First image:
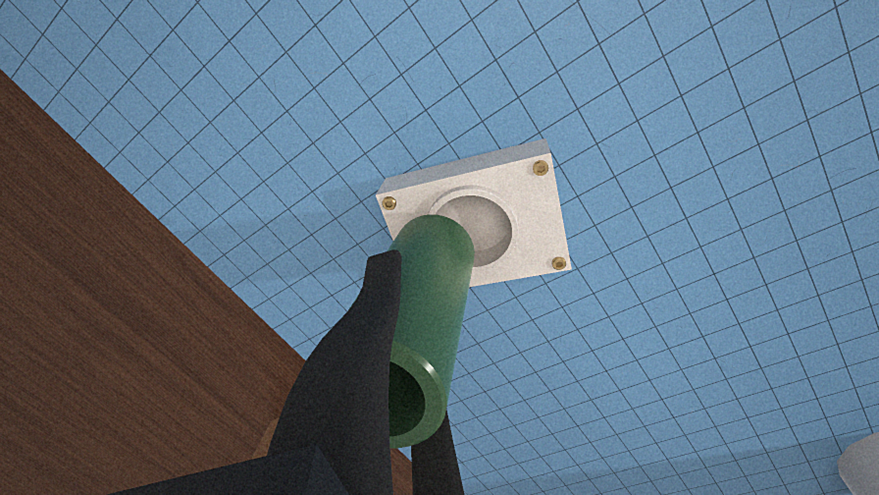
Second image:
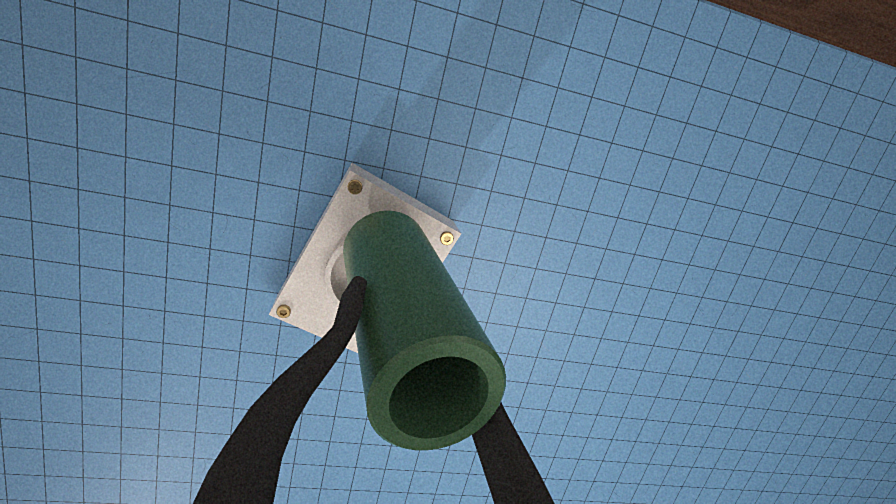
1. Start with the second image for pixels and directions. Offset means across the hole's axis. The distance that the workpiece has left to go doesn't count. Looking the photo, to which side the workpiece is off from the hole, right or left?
Right

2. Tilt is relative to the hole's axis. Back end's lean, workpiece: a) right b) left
a

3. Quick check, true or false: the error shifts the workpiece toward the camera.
True

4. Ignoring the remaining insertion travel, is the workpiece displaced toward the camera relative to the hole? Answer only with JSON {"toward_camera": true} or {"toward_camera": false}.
{"toward_camera": true}

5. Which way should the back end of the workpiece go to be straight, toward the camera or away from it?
Toward the camera, by 4°.
